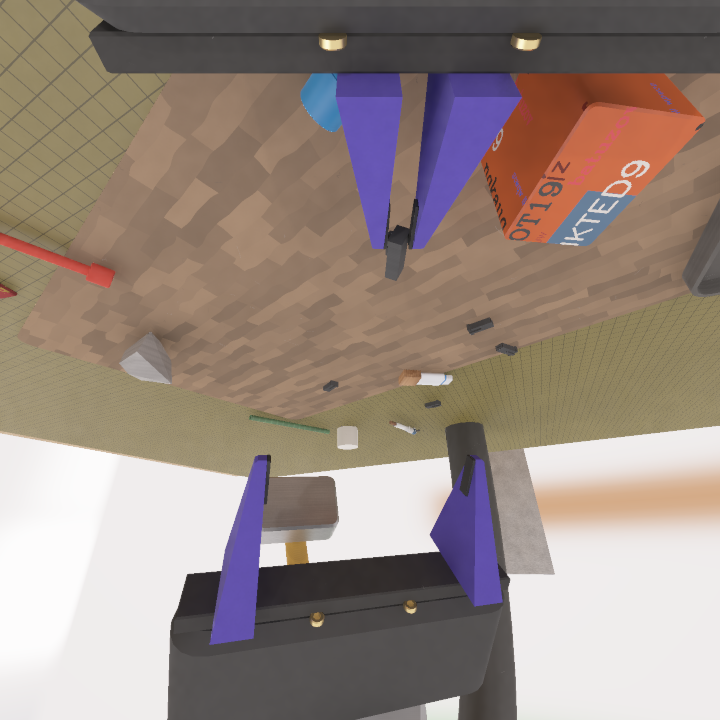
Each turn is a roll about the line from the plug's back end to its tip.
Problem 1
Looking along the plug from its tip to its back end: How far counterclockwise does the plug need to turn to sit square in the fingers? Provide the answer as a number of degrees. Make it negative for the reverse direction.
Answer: -25
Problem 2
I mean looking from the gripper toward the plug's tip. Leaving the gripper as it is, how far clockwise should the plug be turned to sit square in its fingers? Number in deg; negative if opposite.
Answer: -25
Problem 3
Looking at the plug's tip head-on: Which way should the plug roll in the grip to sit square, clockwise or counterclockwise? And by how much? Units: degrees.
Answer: 25 deg clockwise
